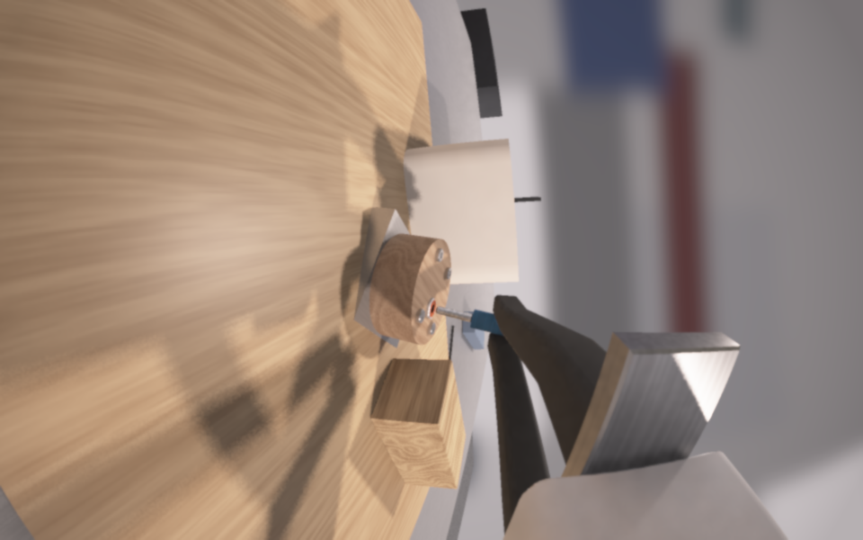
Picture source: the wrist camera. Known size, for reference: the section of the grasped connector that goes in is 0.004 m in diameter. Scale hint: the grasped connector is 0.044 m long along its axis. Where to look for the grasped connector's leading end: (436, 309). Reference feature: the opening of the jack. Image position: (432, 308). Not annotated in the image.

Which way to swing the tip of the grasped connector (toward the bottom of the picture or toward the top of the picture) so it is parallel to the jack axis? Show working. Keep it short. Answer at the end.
Tip at (436, 309)
20 mm back along its center line: (476, 319)
If it were straight, that would be at (476, 317)
The difference has a component of 1.4 px toward the bottom of the picture
At about 2.11 px/mm, that's 1.4 / 2.11 = 0.7 mm
Its back end leans asin(0.7 / 20) = 2° that way, so its tip points toward the top of the picture
Answer: Down
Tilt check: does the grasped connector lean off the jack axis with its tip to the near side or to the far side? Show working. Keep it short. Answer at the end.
If it were straight, the grasped connector would be seen about 73° from end-on
It's seen about 80° from end-on
Its back end leans 80 - 73 = 7° to the far side, so its tip points to the near side
Answer: Near side
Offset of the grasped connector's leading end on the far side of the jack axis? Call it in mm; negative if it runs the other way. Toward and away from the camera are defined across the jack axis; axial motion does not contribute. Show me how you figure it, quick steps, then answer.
Tip at (436, 309), jack at (432, 308)
Gap along the axis ≈ 2.0 mm
Pushed straight in, it lands at (432, 308)
Its miss has a component of 0.1 px to the near side
Scale that way ≈ 0.63 px/mm
Offset = 0.1 / 0.63 = 0.2 mm
Answer: -0.2
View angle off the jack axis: 72°
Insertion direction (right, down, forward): [-0.93, -0.17, 0.33]
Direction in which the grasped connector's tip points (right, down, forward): [-0.95, -0.22, 0.21]
